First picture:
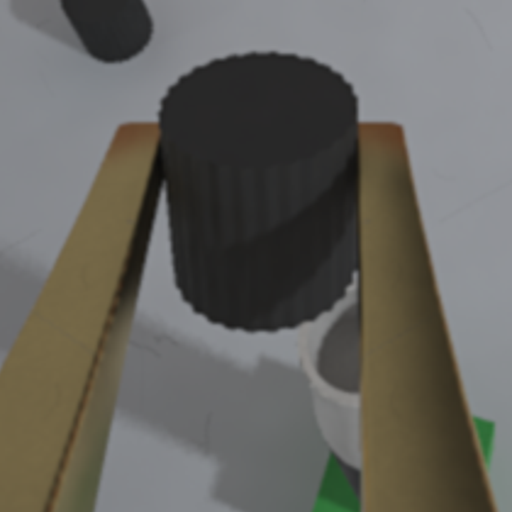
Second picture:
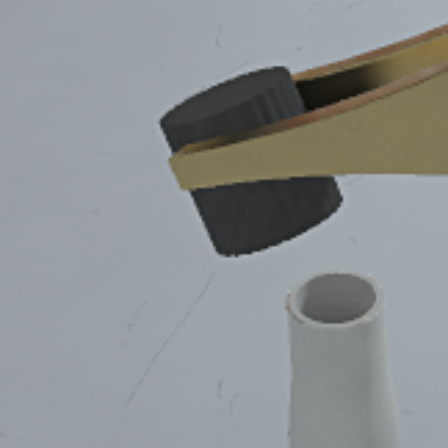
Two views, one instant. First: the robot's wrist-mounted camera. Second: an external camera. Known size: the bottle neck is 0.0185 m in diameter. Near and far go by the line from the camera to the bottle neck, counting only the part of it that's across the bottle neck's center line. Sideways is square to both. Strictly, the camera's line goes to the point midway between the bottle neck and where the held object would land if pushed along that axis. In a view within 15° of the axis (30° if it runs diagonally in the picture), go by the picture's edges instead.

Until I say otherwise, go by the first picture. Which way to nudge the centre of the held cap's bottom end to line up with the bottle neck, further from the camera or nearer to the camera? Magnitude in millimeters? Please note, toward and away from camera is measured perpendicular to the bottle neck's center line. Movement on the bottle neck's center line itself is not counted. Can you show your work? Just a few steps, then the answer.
The first picture: bottom at [265, 262], bottle neck at [358, 339]
The second picture: bottom at [279, 224], bottle neck at [335, 298]
Let g be the gap along the axis, d the offset away from the first picture's camera, and s the offset to the right in the first picture
s ≈ -7.9 mm
In the first picture it looks 13.2 mm out along the axis: 0.29 g + 0.95 d + 0.08 s = 13.2
In the second picture it looks 13.7 mm out along the axis: 0.78 g + 0.12 d + 0.61 s = 13.7
Solving: g = 22.6 mm, d = 7.7 mm
Answer: Nearer, 7.7 mm
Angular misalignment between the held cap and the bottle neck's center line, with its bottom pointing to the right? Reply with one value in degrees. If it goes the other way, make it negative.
-15
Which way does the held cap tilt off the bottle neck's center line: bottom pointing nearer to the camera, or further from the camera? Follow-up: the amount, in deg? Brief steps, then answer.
Bottom at [265, 262]
20 mm back along its center line: [260, 141]
If it were straight, that would be at [237, 202]
The difference has a component of 55.9 px further from the camera
At about 7.41 px/mm, that's 55.9 / 7.41 = 7.5 mm
Its rear end leans asin(7.5 / 20) = 22° that way, so its bottom points nearer to the camera
Answer: Nearer, 22°
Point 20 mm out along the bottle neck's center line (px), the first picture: [343, 295]
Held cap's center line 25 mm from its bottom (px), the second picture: [224, 98]
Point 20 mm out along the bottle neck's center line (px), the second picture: [329, 212]
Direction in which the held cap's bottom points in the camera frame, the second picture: [0.36, 0.89, 0.26]
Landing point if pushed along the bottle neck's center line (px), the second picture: [287, 322]
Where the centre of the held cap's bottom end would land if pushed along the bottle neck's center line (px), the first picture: [290, 314]
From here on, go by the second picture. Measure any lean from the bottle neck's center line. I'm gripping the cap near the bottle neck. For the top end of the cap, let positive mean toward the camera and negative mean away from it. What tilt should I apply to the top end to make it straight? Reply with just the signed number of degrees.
21
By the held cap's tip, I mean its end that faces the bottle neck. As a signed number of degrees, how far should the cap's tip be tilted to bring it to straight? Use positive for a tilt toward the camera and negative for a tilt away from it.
-21°
